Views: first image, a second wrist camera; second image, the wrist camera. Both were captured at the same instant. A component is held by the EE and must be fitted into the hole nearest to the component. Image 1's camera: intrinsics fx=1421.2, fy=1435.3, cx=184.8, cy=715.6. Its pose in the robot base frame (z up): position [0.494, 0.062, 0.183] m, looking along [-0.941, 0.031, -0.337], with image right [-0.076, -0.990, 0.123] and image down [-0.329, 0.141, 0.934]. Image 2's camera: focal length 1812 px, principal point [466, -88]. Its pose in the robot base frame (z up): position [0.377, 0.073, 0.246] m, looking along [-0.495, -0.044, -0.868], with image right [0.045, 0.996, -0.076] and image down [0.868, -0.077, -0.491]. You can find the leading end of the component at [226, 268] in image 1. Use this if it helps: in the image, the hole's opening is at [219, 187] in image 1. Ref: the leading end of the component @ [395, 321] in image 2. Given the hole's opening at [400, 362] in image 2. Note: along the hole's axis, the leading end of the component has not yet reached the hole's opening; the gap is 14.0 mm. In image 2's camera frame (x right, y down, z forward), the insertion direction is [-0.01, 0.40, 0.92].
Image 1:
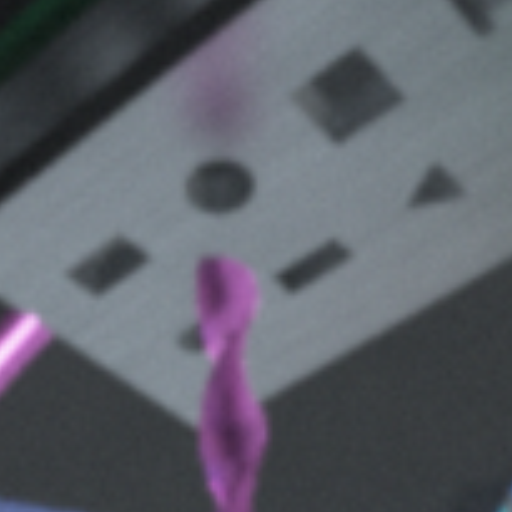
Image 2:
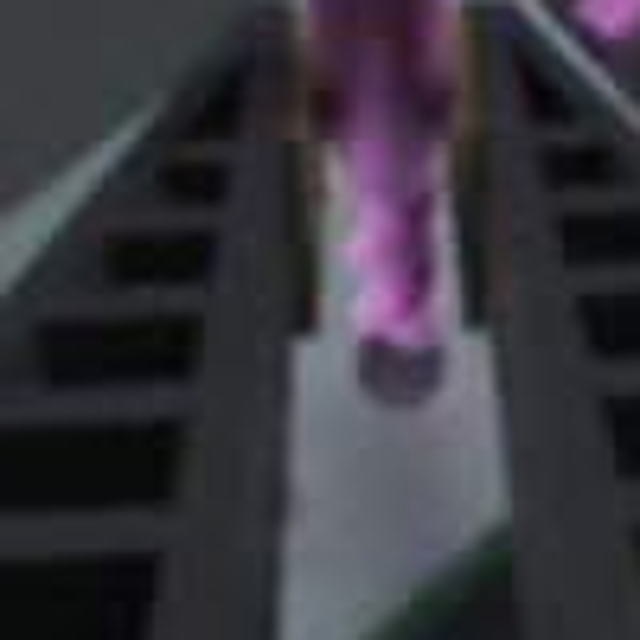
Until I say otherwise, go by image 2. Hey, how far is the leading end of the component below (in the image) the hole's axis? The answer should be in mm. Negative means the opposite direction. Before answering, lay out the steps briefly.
Leading end at [395, 321], hole at [400, 362]
Gap along the axis ≈ 14.0 mm
Pushed straight in, it lands at [398, 344]
Its miss has a component of 17.5 px toward the top of the picture
Scale that way ≈ 8.66 px/mm
Offset = 17.5 / 8.66 = 2.0 mm
Answer: -2.0
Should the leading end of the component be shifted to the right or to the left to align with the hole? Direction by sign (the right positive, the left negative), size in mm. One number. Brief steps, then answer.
Leading end at [395, 321], hole at [400, 362]
Gap along the axis ≈ 14.0 mm
Pushed straight in, it lands at [398, 344]
Its miss has a component of 2.5 px to the left
Scale that way ≈ 8.54 px/mm
Offset = 2.5 / 8.54 = 0.3 mm
Answer: +0.3
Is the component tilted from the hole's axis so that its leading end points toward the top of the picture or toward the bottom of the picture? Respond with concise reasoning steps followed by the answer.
Leading end at [395, 321]
50 mm back along its center line: [387, 181]
If it were straight, that would be at [380, 209]
The difference has a component of 27.7 px toward the top of the picture
At about 11.48 px/mm, that's 27.7 / 11.48 = 2.4 mm
Its tail end leans asin(2.4 / 50) = 3° that way, so its leading end points toward the bottom of the picture
Answer: down
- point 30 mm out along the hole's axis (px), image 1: [228, 345]
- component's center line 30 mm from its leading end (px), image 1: [233, 441]
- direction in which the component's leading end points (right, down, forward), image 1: [-0.02, -0.92, 0.39]
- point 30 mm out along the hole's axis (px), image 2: [394, 311]
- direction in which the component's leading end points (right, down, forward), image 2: [-0.02, 0.44, 0.90]
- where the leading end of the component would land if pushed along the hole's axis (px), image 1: [221, 197]
